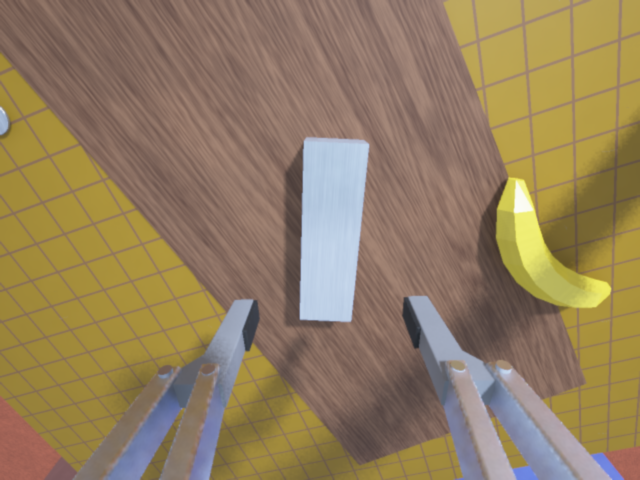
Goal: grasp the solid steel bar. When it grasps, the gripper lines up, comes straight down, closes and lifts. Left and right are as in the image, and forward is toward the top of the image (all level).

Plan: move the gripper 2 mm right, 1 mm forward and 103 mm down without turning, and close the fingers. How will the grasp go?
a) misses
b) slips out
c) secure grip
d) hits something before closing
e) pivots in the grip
c

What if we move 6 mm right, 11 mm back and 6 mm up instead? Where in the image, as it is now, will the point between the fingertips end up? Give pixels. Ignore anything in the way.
[343, 334]

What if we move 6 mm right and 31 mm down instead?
[339, 275]

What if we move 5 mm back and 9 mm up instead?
[330, 328]

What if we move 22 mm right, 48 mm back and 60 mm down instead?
[357, 314]
